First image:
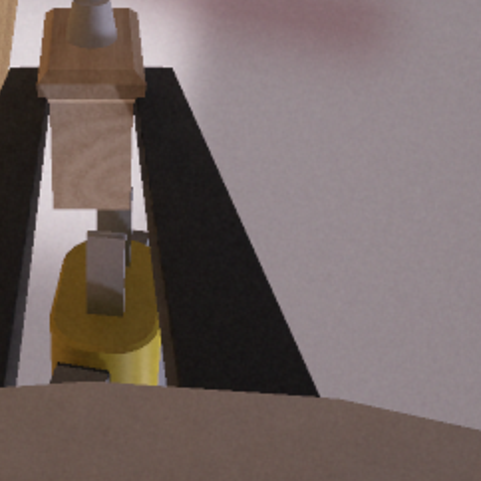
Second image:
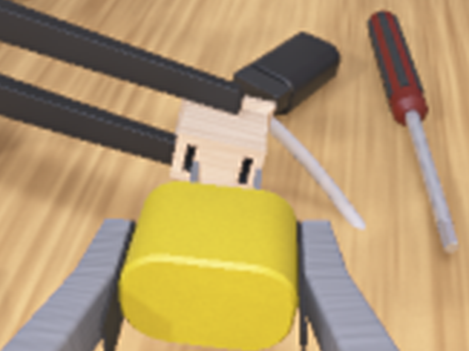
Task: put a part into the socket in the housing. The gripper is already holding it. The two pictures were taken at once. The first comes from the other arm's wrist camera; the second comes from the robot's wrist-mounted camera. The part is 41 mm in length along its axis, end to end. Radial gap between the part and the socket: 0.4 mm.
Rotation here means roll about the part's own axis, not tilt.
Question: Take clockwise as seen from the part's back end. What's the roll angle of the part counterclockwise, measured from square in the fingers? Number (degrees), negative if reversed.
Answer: -6
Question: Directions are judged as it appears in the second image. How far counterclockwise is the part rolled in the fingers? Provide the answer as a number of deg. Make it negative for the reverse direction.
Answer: -6
